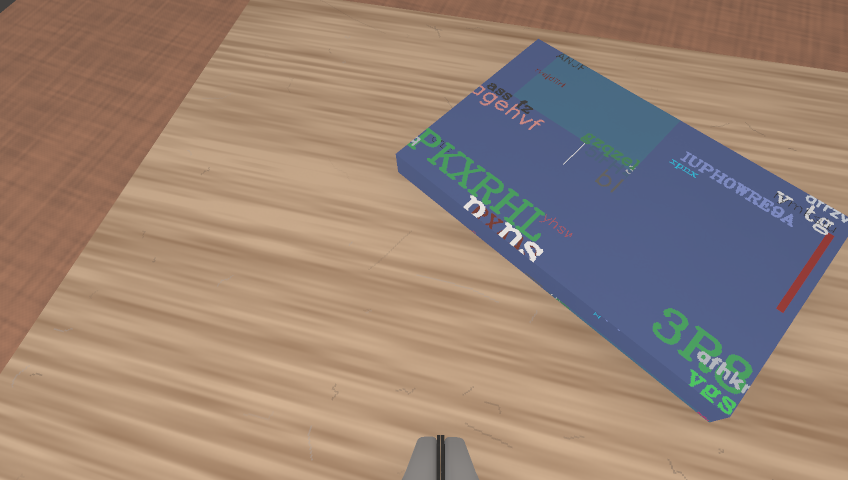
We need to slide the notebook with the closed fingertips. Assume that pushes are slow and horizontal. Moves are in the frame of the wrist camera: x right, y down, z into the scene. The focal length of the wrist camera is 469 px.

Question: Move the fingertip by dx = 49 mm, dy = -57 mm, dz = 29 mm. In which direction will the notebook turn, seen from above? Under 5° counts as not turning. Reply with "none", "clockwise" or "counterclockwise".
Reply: none
